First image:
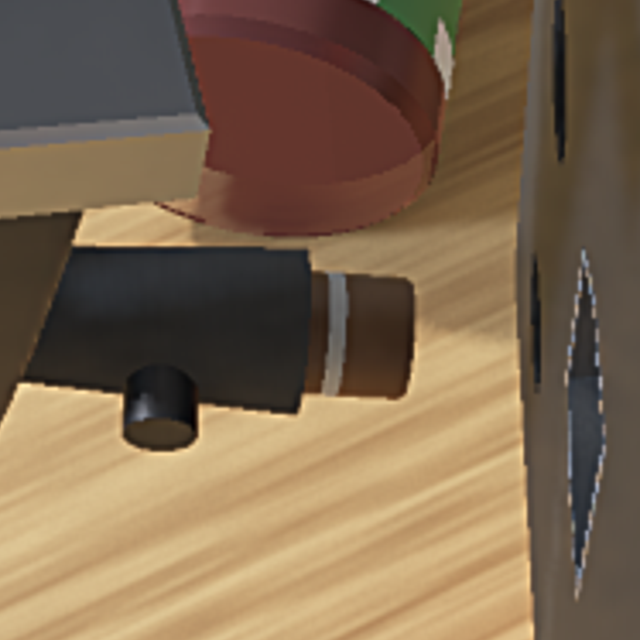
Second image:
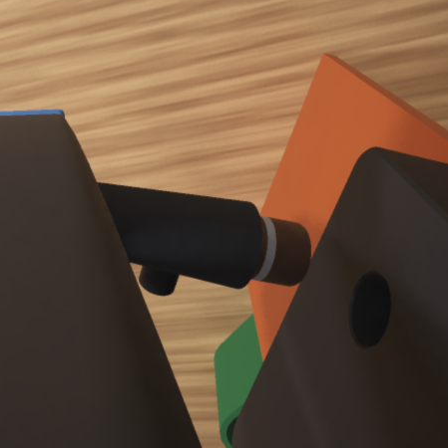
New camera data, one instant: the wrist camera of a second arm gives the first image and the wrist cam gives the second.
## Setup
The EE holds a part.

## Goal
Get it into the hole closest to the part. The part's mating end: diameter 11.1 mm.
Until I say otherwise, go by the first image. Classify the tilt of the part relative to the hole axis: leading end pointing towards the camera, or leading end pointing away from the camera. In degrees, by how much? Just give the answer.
8 degrees away
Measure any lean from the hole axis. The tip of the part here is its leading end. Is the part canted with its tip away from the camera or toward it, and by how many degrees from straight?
Tip away from the camera, 8°
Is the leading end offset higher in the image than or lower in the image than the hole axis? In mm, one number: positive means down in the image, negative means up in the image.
1.1
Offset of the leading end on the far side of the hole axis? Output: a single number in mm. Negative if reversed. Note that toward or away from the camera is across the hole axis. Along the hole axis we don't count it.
7.1
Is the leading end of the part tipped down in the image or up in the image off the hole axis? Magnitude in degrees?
5 degrees down
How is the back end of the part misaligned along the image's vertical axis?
Tilted up
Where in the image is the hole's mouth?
[535, 323]
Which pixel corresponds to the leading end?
[406, 339]
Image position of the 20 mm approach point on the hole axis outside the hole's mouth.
[305, 329]
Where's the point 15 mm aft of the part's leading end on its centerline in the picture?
[240, 328]
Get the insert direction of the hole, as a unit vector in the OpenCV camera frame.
[1.00, -0.03, 0.01]
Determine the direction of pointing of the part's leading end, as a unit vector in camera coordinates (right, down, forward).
[0.99, 0.06, 0.16]
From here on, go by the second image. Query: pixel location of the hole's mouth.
[368, 308]
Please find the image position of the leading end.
[294, 254]
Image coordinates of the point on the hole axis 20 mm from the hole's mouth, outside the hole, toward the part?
[244, 275]
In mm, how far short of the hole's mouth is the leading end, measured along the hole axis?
11.3 mm
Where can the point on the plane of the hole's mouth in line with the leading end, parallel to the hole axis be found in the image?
[360, 272]
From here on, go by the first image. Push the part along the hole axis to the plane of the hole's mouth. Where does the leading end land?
[530, 335]
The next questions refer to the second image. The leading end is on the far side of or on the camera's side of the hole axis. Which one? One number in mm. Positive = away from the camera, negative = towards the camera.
4.6
